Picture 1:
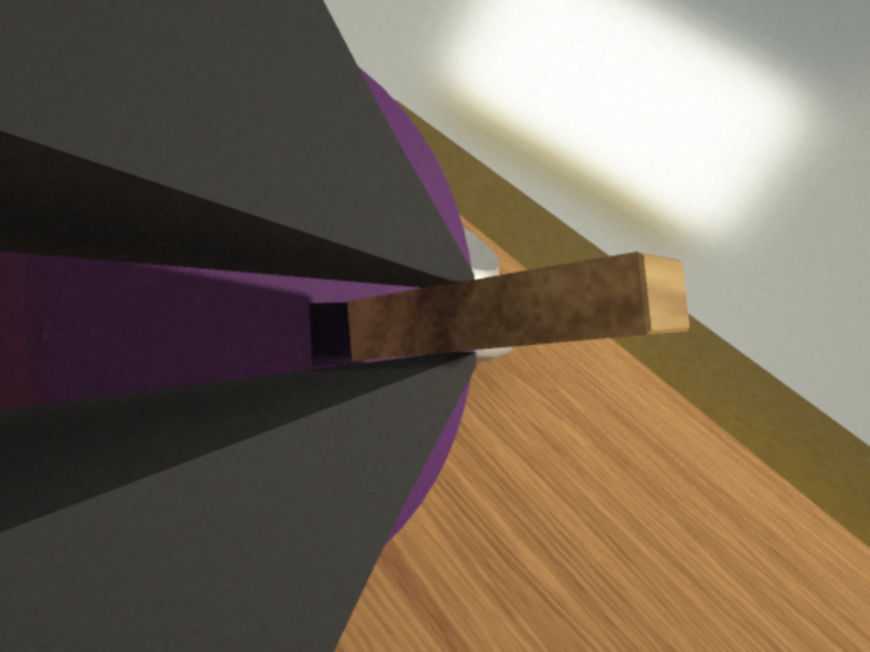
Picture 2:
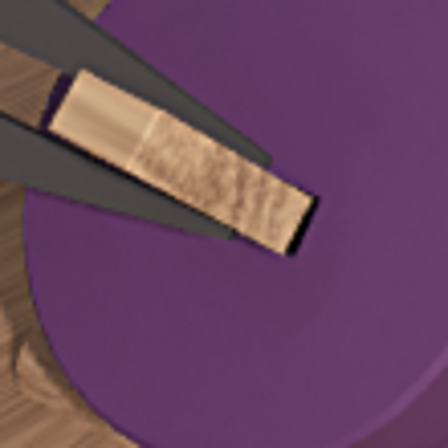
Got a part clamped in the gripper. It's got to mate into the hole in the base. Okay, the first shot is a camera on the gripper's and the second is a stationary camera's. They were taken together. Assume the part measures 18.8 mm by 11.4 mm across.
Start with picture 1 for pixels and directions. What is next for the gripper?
Swing the part's back end 4.9° toward the bottom of the picture, pivoting on its tip. Move the part 2.6 mm toward the viewer. Then guide it straight in.
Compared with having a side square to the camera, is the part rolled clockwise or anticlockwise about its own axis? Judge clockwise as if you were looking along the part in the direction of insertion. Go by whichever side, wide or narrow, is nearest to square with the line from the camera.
clockwise
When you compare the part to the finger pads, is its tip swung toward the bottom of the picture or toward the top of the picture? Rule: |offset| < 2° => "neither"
down
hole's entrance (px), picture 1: [346, 331]
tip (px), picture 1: [381, 330]
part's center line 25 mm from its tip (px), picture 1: [485, 316]
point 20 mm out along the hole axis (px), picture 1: [424, 331]
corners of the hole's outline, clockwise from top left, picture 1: [308, 303], [377, 300], [380, 357], [311, 366]
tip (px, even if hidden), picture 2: [260, 207]
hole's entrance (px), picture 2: [267, 209]
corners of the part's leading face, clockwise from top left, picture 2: [237, 164], [309, 201], [282, 250], [211, 213]
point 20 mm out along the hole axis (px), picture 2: [212, 189]
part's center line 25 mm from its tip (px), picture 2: [194, 170]
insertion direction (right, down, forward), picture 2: [0.42, 0.29, 0.86]
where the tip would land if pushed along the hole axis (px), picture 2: [278, 214]
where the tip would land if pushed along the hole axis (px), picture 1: [355, 330]
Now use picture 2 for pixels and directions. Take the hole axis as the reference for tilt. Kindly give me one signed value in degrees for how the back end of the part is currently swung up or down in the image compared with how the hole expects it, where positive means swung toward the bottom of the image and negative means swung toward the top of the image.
-4.9°
